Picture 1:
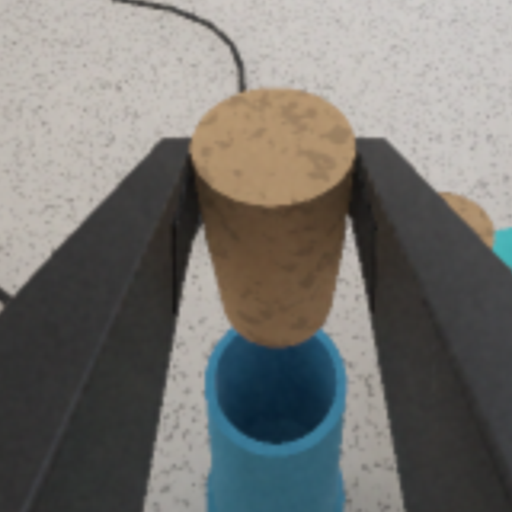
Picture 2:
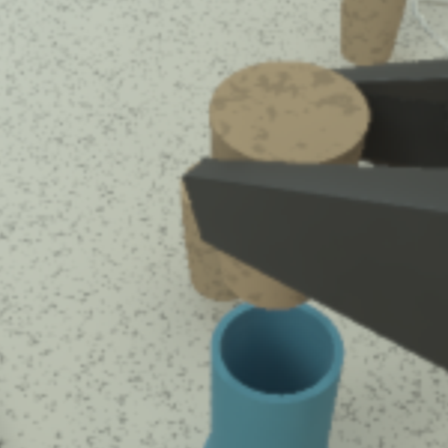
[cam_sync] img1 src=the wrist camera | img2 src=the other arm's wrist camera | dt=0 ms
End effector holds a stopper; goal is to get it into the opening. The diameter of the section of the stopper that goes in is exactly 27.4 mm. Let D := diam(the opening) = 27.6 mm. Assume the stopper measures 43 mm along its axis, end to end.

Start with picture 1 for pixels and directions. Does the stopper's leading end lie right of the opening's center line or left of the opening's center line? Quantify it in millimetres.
0 mm
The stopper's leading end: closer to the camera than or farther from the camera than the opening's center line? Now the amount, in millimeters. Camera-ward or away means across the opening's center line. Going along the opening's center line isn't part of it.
farther, 3 mm
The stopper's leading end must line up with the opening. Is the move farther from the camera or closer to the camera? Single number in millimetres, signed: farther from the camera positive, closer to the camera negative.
-3
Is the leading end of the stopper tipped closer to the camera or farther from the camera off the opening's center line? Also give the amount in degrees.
farther, 1°
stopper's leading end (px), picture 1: (277, 292)
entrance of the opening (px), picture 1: (275, 377)
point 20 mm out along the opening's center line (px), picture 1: (275, 322)
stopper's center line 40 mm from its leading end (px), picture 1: (273, 154)
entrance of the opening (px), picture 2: (277, 347)
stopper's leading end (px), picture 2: (274, 267)
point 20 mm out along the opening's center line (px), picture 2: (282, 292)
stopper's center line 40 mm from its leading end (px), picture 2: (287, 124)
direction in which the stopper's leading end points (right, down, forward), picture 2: [-0.01, 0.60, 0.80]
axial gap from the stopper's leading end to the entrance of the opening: 26 mm
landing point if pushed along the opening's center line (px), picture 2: (268, 340)
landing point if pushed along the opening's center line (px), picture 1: (277, 364)
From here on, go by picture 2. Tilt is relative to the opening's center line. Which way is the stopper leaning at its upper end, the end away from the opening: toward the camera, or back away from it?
Toward the camera
